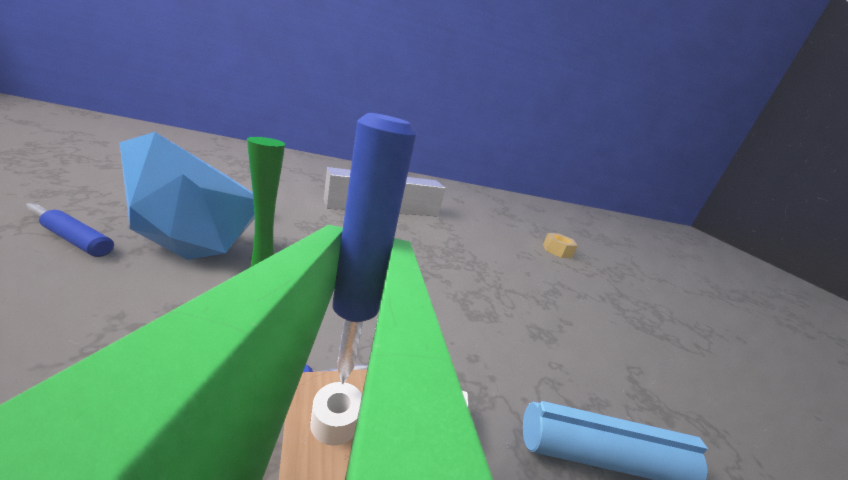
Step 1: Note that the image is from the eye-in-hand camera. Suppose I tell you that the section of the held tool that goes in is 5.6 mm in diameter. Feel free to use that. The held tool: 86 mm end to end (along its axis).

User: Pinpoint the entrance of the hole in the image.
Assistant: (338, 402)

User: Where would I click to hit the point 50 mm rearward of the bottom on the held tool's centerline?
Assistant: (365, 254)

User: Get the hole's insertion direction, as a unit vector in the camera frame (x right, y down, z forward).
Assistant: [-0.22, 0.88, 0.41]

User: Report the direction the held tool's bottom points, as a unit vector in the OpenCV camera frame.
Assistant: [-0.22, 0.88, 0.41]

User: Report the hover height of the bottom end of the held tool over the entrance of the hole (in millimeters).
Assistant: 3.8 mm

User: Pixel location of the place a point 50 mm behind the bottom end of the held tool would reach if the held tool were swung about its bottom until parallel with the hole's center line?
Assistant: (365, 254)

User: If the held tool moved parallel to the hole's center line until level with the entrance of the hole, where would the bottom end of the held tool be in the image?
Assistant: (341, 391)

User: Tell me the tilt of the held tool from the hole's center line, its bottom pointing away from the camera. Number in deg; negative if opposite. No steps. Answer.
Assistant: 0

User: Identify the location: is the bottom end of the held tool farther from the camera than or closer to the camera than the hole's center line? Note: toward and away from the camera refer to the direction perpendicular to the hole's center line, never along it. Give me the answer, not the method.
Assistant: Farther

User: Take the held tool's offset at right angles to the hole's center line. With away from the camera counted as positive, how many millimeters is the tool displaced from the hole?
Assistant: 4.4 mm

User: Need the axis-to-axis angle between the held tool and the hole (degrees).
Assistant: 0 degrees
